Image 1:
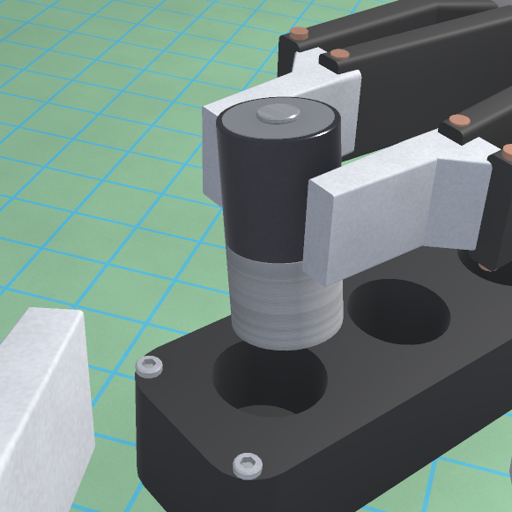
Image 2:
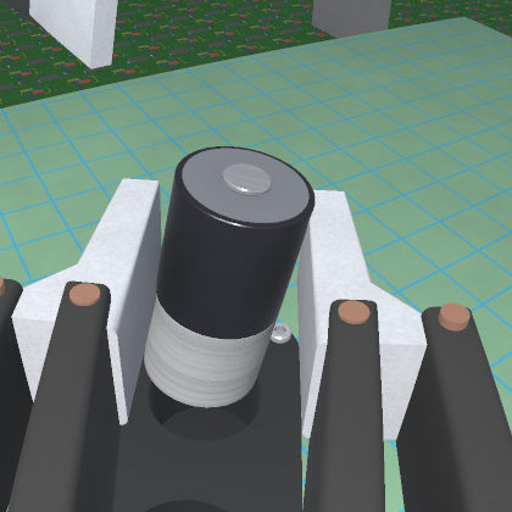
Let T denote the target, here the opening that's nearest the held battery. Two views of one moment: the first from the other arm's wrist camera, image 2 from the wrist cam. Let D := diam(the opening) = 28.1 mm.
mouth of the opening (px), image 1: [270, 375]
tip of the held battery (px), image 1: [287, 320]
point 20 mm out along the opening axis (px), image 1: [276, 311]
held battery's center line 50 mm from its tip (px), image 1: [278, 116]
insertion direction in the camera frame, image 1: [-0.10, 0.80, 0.59]
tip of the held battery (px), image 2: [200, 363]
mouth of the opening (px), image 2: [204, 394]
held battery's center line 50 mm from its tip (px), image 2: [246, 182]
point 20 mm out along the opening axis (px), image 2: [204, 341]
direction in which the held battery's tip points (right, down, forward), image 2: [-0.20, 0.85, 0.49]
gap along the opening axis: 16.2 mm
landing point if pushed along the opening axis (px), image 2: [201, 405]
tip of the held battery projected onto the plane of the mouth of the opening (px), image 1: [282, 371]
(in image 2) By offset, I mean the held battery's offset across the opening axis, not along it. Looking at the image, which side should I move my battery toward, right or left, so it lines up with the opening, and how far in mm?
Right, 0.9 mm
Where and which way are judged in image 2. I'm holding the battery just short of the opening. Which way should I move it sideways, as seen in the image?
Right.
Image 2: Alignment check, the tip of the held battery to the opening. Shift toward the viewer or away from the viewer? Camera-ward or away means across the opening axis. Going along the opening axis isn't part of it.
away
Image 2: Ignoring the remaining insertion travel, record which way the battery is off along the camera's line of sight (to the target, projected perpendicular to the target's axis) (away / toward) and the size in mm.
Toward, 3.3 mm
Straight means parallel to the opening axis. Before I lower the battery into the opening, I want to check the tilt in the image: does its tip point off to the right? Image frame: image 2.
No
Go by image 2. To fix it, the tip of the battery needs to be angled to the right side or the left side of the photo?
It needs to be angled to the right side.
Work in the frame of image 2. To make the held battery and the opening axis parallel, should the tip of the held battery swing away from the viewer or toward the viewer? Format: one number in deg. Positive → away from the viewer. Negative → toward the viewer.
0
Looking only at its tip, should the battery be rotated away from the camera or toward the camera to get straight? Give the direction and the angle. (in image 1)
Away from the camera, 6°
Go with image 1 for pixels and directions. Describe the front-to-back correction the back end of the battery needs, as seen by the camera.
Leaning toward the camera
